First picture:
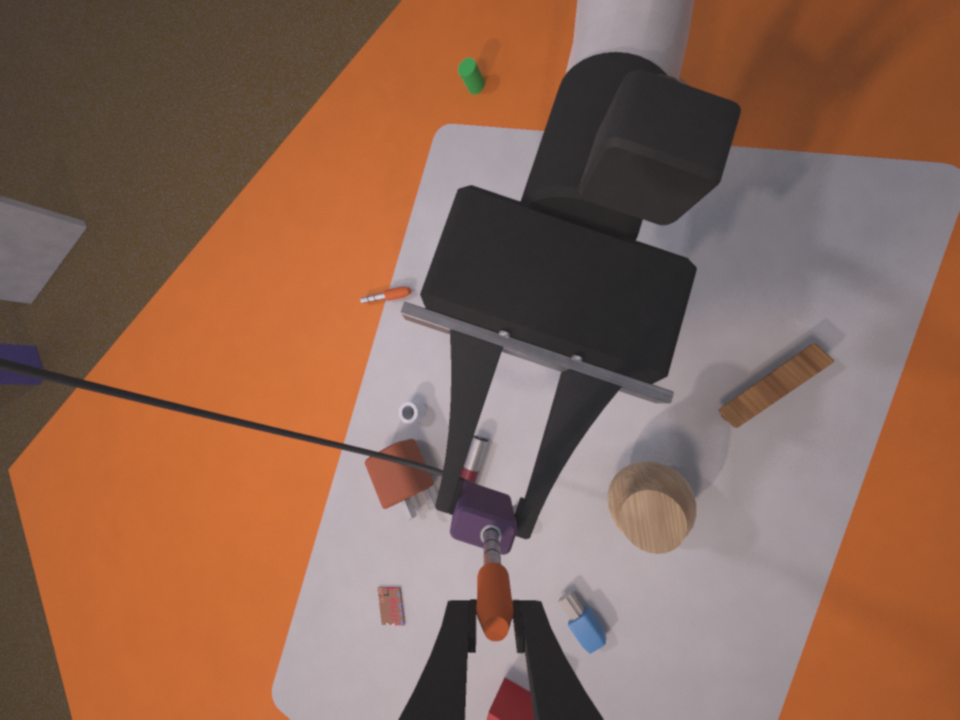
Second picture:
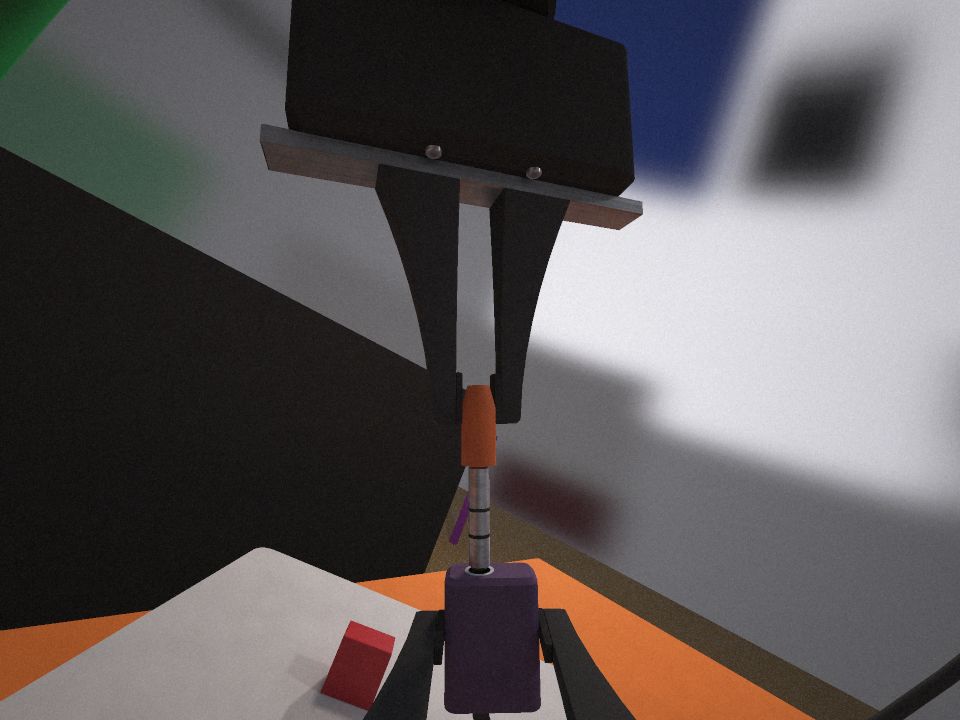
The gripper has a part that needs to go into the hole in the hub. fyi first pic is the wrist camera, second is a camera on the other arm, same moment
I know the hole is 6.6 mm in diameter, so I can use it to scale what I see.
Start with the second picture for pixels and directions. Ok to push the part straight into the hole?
Yes. It's lined up and straight, so slide it straight in.
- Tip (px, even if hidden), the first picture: (490, 536)
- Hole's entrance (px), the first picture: (490, 535)
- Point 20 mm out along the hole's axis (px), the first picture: (492, 561)
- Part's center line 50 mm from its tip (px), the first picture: (495, 618)
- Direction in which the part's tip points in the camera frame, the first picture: [0.00, -0.02, 1.00]
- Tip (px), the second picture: (479, 567)
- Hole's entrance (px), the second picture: (479, 570)
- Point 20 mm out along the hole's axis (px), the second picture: (478, 500)
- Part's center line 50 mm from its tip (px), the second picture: (478, 399)
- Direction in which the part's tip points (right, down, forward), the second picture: [0.01, 0.99, -0.13]
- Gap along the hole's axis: 0.7 mm
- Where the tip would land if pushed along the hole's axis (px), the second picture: (479, 570)
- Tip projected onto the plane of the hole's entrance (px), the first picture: (490, 535)
